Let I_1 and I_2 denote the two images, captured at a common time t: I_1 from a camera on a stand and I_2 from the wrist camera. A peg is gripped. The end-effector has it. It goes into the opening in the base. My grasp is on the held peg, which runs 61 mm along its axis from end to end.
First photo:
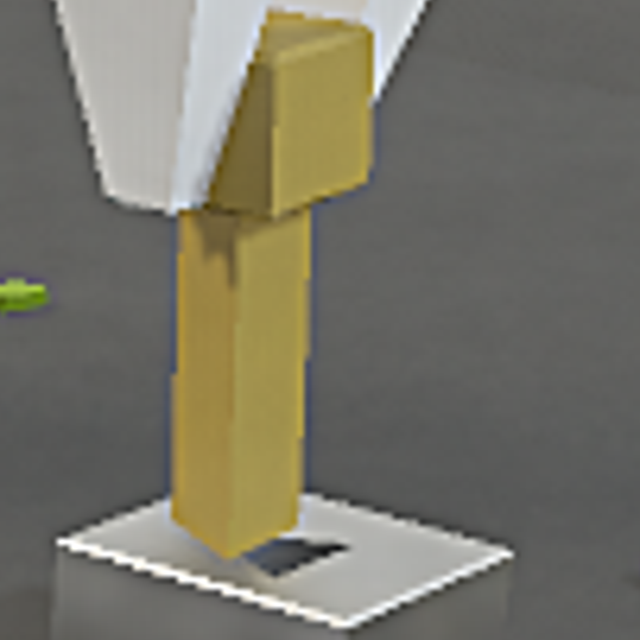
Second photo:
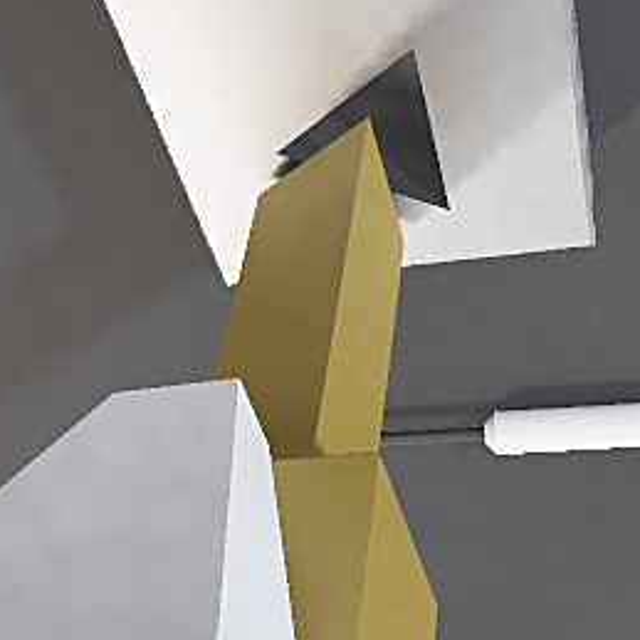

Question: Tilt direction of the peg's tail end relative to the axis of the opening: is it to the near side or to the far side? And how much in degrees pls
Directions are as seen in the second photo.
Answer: far side, 3 deg
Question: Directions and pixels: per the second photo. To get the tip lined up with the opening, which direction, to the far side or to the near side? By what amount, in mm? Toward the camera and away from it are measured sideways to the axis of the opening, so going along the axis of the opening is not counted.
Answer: near side, 5 mm
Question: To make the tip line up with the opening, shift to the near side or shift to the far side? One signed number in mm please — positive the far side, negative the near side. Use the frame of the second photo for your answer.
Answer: -5
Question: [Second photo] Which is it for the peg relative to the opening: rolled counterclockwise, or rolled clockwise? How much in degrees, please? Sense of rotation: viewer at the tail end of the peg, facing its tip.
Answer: 0 deg
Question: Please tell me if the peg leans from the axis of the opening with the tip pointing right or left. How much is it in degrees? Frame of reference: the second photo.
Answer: right, 1 deg
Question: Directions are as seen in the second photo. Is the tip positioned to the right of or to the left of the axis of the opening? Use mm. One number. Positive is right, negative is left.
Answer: -3
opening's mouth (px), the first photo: (278, 551)
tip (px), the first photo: (233, 535)
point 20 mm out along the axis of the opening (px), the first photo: (293, 391)
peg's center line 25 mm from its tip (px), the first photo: (239, 335)
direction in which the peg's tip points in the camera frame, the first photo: [0.00, 0.89, 0.45]
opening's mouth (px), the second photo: (380, 140)
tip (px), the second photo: (344, 186)
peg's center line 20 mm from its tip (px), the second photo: (318, 330)
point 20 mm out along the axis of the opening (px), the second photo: (363, 273)
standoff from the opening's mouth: 2 mm
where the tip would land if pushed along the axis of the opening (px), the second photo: (345, 176)
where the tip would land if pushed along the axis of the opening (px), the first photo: (231, 549)
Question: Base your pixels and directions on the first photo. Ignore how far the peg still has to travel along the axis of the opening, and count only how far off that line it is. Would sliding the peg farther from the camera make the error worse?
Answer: No
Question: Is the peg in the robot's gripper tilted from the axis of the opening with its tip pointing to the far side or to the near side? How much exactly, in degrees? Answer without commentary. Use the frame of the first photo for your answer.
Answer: far side, 1 deg
